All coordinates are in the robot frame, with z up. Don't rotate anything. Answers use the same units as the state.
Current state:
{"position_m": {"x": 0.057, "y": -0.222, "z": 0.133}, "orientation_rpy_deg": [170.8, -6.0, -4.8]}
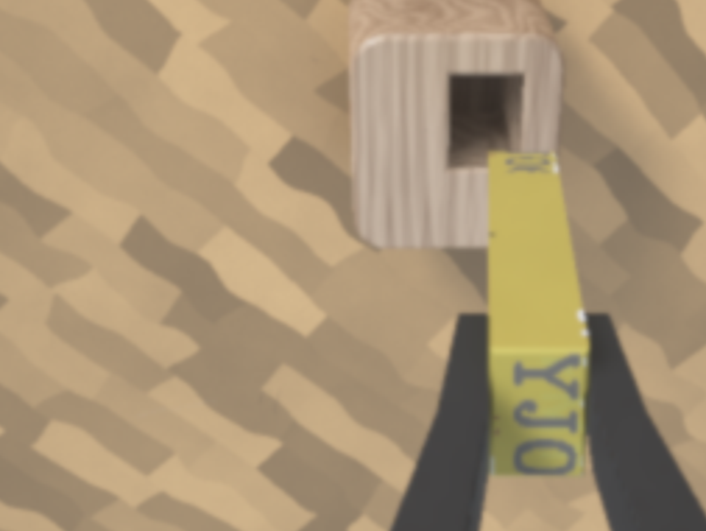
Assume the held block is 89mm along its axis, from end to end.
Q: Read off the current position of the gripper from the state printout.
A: {"x": 0.057, "y": -0.222, "z": 0.133}

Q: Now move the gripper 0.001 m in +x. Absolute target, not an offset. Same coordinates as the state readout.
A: {"x": 0.058, "y": -0.222, "z": 0.133}

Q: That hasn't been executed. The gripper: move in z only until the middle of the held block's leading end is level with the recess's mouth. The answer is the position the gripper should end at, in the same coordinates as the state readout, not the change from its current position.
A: {"x": 0.057, "y": -0.222, "z": 0.101}
